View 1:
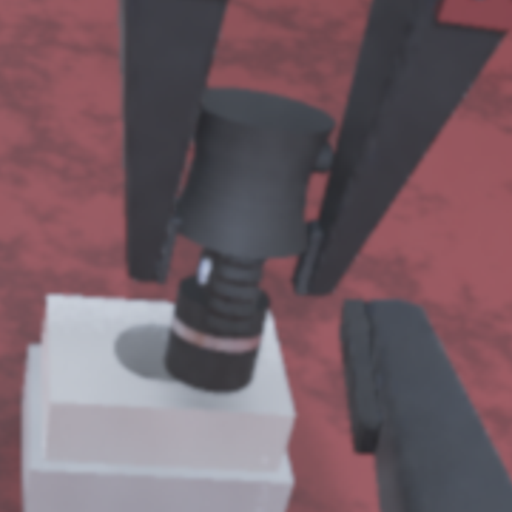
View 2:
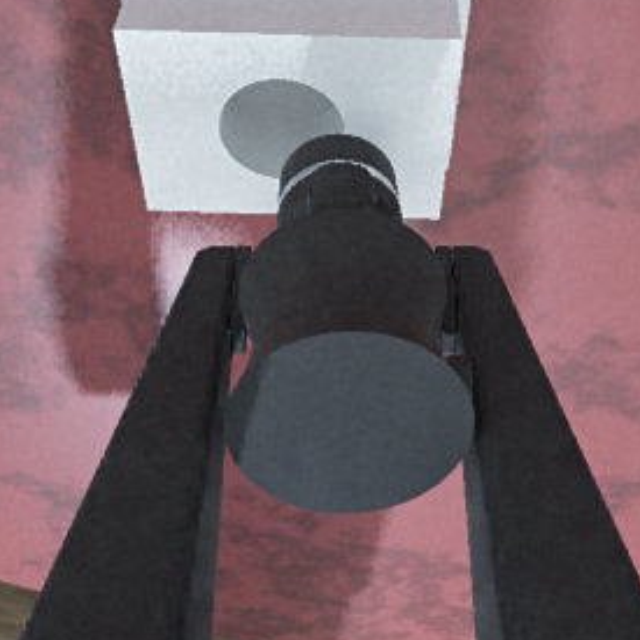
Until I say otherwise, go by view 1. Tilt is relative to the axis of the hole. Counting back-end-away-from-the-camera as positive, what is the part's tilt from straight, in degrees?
13 degrees

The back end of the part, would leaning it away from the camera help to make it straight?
No

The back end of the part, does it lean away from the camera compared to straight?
Yes

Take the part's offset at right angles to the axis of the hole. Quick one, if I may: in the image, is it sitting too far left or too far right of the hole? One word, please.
right

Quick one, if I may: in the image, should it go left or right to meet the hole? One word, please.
left

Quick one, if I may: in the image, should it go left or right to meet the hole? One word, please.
left

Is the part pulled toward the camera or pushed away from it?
pulled
